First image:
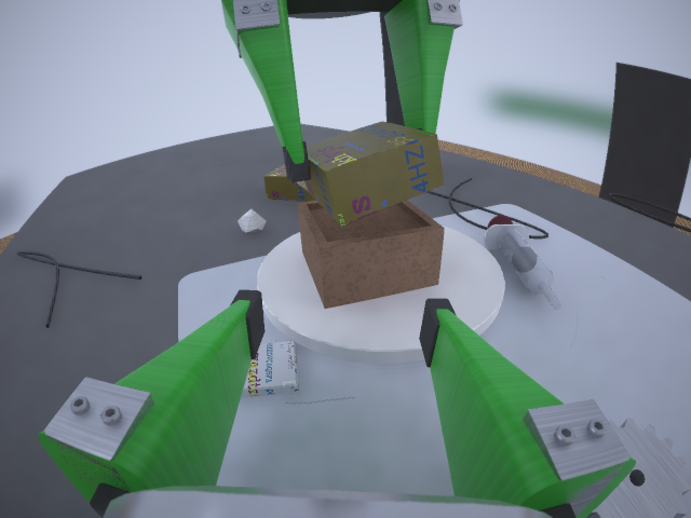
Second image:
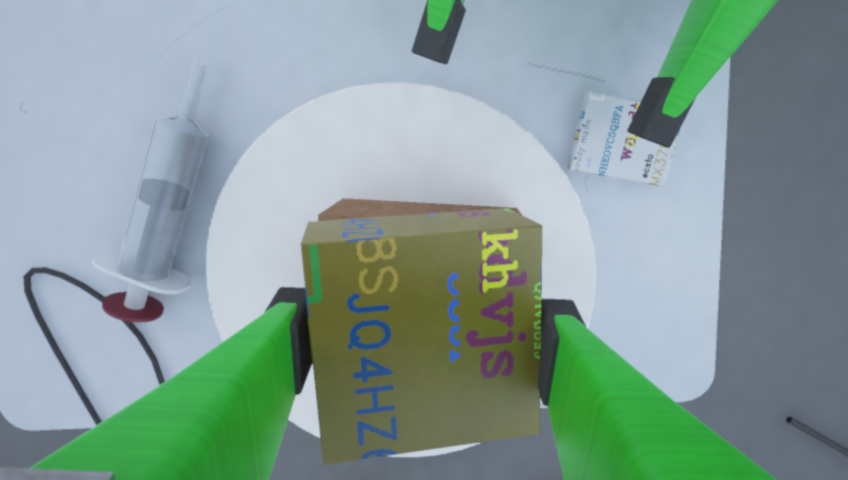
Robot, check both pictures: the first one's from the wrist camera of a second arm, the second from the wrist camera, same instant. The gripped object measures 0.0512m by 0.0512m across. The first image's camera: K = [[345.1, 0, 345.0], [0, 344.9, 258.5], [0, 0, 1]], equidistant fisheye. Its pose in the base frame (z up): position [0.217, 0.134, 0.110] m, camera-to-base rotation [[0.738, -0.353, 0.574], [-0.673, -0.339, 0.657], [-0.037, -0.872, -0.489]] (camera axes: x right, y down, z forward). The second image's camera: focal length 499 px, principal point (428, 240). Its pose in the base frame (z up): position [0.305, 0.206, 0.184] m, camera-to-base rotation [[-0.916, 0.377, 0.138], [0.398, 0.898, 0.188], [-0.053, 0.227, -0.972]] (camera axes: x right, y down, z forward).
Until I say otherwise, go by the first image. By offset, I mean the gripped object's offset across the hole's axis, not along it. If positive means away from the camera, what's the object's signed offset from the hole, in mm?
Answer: -9.5 mm
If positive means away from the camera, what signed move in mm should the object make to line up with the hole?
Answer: +9.5 mm
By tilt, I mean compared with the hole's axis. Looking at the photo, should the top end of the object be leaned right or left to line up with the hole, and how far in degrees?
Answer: Right, 11.6°
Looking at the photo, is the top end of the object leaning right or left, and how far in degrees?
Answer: Left, 11.6°
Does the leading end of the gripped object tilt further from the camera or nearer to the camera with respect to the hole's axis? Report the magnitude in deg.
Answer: further, 5.0°
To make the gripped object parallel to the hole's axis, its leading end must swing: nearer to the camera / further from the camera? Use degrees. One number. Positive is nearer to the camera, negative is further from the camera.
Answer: 5.0
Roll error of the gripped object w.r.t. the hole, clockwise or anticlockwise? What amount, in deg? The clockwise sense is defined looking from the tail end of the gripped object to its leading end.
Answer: anticlockwise, 5.0°
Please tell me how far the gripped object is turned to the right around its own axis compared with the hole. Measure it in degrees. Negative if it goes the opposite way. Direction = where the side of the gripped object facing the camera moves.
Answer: 5.0
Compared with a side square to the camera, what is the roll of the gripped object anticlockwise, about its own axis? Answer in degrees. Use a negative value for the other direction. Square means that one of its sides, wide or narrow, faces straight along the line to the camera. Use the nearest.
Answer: 20.5
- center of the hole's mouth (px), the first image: (364, 213)
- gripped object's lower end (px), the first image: (370, 188)
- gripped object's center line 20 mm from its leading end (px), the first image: (361, 149)
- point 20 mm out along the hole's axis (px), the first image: (363, 177)
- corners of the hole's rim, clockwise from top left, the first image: (306, 204), (390, 193), (431, 225), (327, 242)
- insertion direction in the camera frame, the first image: [0.04, 0.87, 0.49]
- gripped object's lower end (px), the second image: (415, 308)
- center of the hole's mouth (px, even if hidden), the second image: (419, 320)
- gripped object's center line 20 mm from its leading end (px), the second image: (427, 339)
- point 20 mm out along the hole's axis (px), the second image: (413, 348)
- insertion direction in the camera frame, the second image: [0.05, -0.23, 0.97]
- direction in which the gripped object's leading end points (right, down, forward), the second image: [-0.17, -0.22, 0.96]
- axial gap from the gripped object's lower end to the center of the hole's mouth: 17.1 mm
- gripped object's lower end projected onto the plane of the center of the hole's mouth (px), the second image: (419, 288)
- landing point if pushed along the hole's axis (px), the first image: (370, 220)
